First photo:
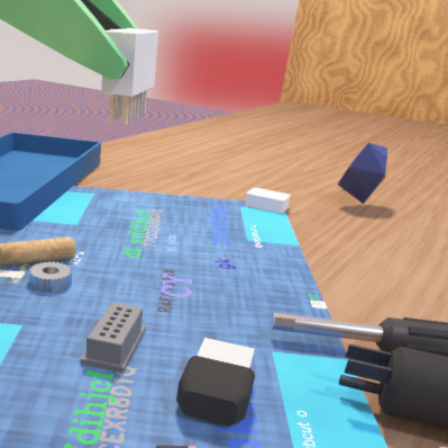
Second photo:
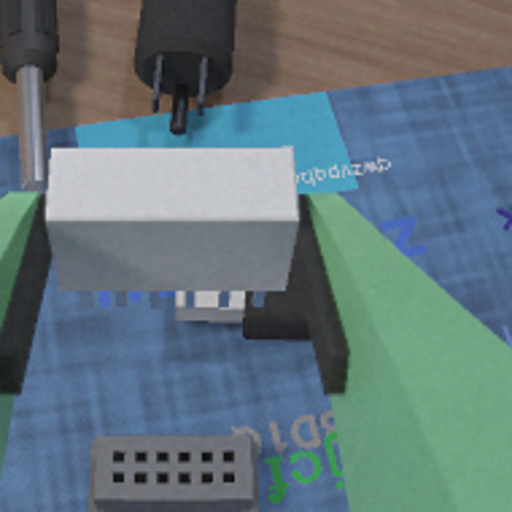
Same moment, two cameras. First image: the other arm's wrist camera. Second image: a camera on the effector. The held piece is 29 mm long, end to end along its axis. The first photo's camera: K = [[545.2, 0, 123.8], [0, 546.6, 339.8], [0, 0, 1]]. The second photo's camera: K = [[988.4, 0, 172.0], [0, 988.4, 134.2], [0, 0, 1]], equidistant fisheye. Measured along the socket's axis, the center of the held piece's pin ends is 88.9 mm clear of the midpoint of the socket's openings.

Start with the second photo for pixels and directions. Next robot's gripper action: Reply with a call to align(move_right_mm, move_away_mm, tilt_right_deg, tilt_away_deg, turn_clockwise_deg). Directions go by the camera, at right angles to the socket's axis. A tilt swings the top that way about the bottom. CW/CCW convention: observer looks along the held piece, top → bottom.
align(0.3, -0.2, 0, 0, 0)
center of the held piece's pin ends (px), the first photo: [127, 117]
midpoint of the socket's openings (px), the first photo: [116, 321]
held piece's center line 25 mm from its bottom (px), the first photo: [132, 42]
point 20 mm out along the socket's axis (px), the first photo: [118, 282]
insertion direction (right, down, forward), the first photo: [-0.05, 0.85, 0.52]
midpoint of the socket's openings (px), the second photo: [174, 467]
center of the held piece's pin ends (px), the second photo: [172, 288]
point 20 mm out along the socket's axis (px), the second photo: [174, 439]
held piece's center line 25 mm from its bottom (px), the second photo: [172, 197]
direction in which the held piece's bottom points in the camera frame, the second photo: [0.00, 0.60, 0.80]
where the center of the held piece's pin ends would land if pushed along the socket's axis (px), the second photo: [172, 466]
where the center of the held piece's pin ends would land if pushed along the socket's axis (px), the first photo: [116, 321]
